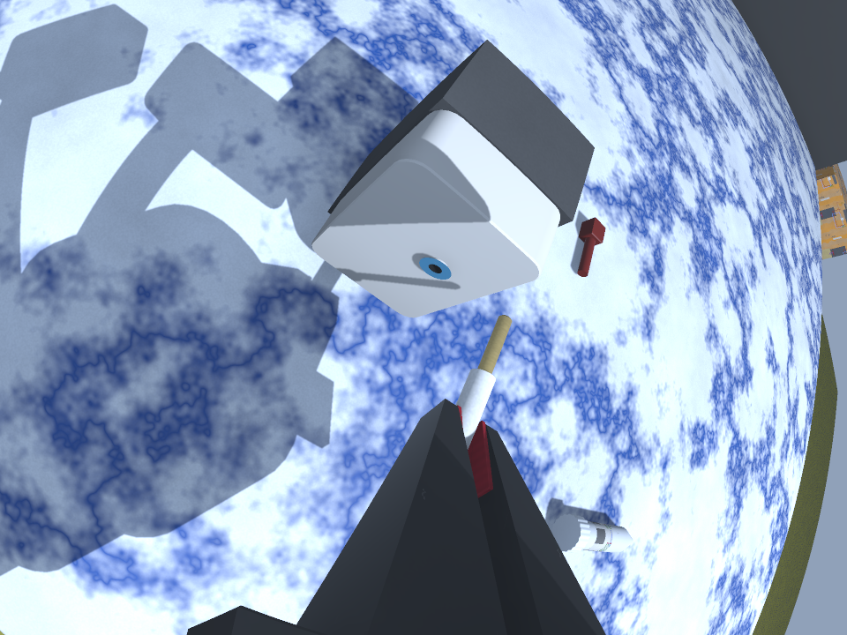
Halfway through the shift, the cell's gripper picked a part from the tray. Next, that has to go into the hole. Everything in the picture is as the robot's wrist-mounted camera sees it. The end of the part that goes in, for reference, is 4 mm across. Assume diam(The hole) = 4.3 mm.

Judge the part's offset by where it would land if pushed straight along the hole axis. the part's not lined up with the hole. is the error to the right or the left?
to the right
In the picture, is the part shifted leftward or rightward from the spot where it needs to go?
It's shifted rightward.
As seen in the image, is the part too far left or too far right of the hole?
Too far right
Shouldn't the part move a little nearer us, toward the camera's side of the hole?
No
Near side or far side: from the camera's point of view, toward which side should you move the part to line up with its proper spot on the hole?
Far side
